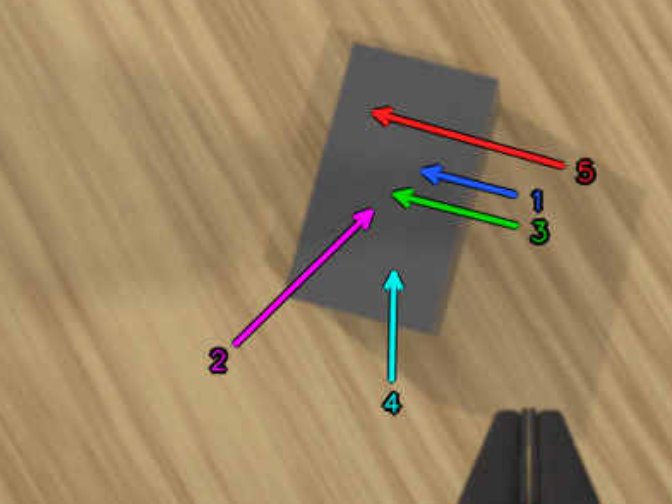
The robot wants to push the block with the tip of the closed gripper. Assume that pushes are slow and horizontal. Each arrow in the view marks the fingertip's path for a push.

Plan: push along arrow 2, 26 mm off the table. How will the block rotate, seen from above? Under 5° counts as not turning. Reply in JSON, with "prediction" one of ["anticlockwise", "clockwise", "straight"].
{"prediction": "straight"}
